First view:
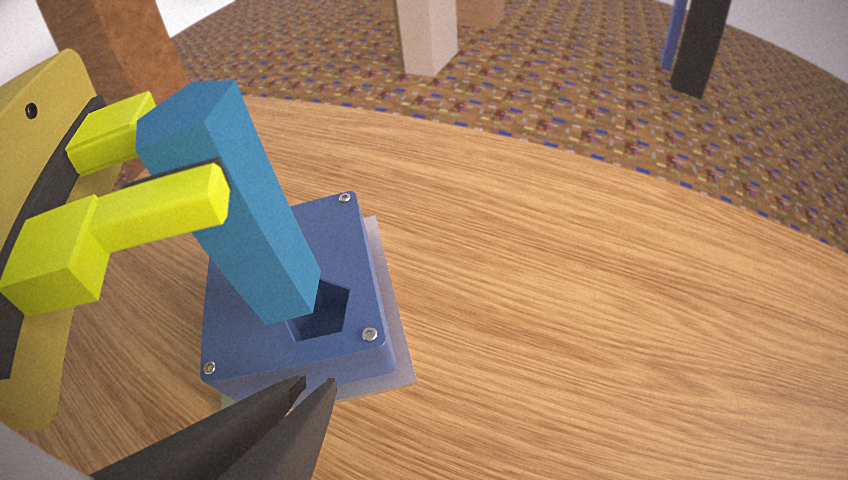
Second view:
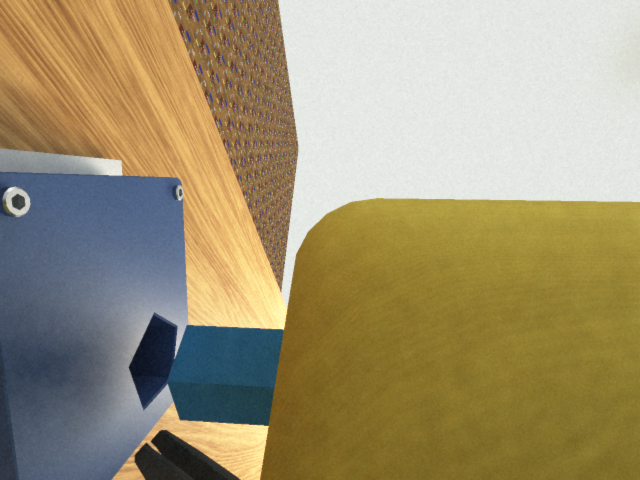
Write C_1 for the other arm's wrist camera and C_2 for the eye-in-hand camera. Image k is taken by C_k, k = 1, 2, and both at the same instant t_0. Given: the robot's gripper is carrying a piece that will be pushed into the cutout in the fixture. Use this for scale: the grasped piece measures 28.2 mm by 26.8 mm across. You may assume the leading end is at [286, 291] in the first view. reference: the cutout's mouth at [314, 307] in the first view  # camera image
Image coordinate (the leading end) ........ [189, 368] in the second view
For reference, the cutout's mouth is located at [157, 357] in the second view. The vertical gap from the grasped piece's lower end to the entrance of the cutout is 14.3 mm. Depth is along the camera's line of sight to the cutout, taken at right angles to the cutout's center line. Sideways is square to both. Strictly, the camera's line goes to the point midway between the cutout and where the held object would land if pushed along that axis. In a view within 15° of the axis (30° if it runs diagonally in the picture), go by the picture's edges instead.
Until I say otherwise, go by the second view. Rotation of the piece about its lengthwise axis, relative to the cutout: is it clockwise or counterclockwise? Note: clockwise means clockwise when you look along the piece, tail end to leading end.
Counterclockwise
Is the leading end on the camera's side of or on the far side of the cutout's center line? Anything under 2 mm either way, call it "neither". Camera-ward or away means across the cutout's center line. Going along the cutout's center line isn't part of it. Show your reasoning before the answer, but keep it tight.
The second view: leading end at [189, 368], cutout at [157, 357]
The first view: leading end at [286, 291], cutout at [314, 307]
Let g be the gap along the axis, d the offset away from the second view's camera, and s the offset downward in the second view
s ≈ 2.7 mm
In the second view it looks 10.1 mm out along the axis: 0.89 g + 0.45 d = 10.1
In the first view it looks 10.5 mm out along the axis: 0.57 g - 0.64 d - 0.51 s = 10.5
Solving: g = 14.3 mm, d = -5.8 mm
Final answer: Camera's side
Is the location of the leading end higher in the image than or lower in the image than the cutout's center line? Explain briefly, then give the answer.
Leading end at [189, 368], cutout at [157, 357]
Gap along the axis ≈ 14.3 mm
Pushed straight in, it lands at [146, 365]
Its miss has a component of 8.7 px down in the image
Scale that way ≈ 3.26 px/mm
Offset = 8.7 / 3.26 = 2.7 mm
Final answer: Lower
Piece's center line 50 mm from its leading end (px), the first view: [224, 192]
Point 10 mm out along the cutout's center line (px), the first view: [306, 294]
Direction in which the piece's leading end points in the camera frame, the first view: [0.08, 0.62, 0.78]
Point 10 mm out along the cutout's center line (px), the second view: [185, 359]
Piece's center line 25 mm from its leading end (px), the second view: [267, 372]
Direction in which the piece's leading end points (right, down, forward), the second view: [-1.00, -0.03, 0.07]
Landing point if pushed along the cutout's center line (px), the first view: [299, 310]
